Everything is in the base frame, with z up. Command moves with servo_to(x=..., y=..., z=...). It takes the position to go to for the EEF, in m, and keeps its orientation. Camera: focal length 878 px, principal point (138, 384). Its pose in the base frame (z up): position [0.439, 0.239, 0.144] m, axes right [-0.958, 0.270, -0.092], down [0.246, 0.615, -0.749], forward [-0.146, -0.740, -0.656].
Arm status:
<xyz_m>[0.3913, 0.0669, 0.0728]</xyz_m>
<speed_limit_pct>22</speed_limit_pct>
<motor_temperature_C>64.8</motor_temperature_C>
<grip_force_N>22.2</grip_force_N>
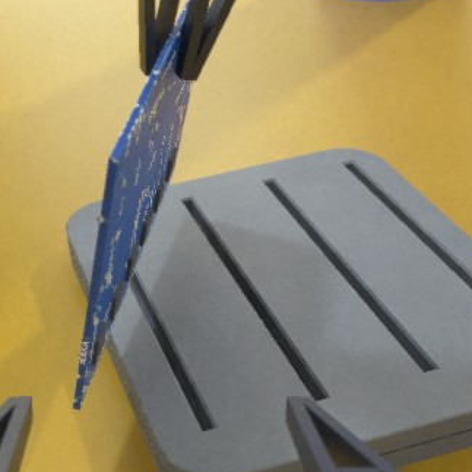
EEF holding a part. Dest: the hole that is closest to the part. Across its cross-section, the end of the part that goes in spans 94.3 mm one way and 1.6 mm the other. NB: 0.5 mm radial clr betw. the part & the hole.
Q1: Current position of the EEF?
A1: [0.3913, 0.0669, 0.0728]
